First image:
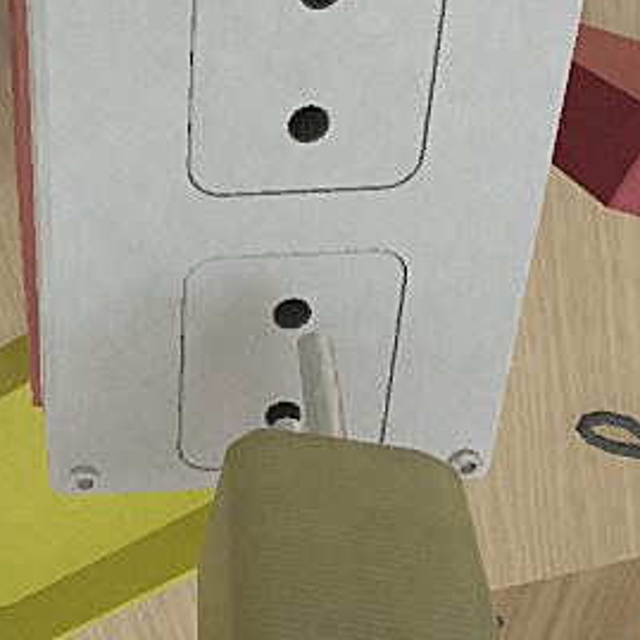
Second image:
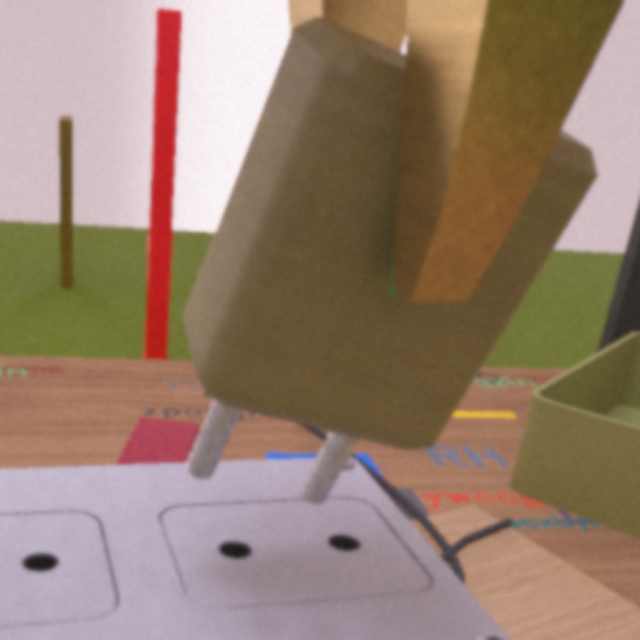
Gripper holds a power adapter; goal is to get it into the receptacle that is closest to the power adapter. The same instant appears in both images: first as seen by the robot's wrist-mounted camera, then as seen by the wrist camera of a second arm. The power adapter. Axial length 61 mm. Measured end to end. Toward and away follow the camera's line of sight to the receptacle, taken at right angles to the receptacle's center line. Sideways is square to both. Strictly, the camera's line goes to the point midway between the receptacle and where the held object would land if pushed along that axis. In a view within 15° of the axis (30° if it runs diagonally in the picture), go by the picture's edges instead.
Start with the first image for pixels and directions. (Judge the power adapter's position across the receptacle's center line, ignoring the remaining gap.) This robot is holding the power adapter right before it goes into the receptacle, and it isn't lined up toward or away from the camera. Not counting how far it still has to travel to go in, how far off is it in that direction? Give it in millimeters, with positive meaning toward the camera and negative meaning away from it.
+8 mm
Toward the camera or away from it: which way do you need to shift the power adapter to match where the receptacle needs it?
Away
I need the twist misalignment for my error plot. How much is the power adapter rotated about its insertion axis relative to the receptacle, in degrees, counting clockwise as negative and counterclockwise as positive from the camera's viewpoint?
-3°
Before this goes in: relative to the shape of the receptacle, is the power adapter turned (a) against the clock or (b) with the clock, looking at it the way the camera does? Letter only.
b
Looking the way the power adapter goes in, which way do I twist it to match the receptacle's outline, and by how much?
Counterclockwise, 3°
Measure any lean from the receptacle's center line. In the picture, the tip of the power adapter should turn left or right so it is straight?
left
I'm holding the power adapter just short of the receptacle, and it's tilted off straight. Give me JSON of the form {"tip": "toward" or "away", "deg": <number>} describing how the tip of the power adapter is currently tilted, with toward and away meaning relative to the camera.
{"tip": "toward", "deg": 9}
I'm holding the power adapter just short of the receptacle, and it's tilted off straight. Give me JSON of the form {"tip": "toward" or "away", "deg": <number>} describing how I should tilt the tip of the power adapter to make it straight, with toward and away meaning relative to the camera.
{"tip": "away", "deg": 9}
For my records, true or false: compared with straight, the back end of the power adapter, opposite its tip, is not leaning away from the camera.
False
